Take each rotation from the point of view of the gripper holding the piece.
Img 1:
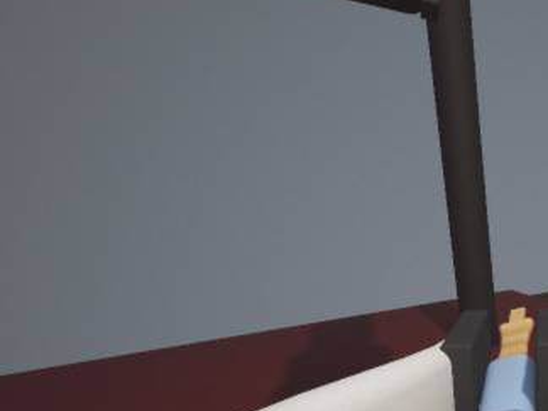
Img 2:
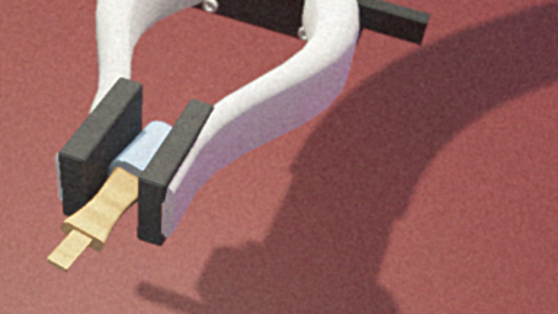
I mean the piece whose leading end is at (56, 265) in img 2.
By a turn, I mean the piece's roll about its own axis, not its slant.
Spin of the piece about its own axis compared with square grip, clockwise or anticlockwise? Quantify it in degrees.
14° anticlockwise
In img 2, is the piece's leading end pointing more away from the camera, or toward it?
toward
